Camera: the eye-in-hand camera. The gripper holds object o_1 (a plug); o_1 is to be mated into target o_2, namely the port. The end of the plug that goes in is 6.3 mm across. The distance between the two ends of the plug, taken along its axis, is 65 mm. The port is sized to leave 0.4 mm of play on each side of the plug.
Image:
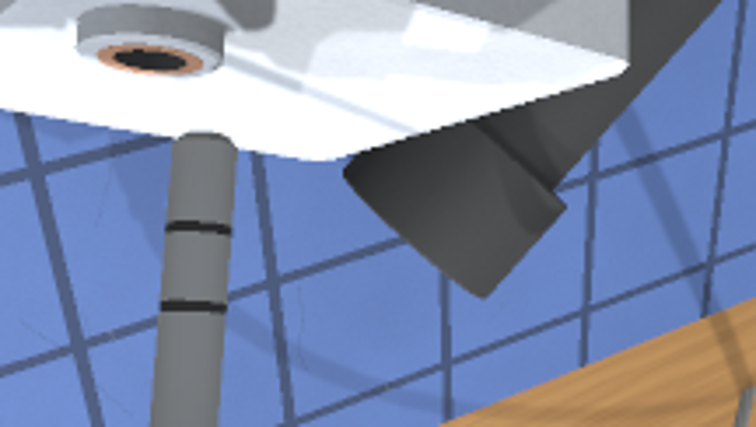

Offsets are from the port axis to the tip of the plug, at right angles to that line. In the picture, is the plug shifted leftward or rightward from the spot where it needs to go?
It's shifted rightward.
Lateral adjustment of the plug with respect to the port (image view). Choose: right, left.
Left
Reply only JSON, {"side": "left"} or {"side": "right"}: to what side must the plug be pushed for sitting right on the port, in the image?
{"side": "left"}
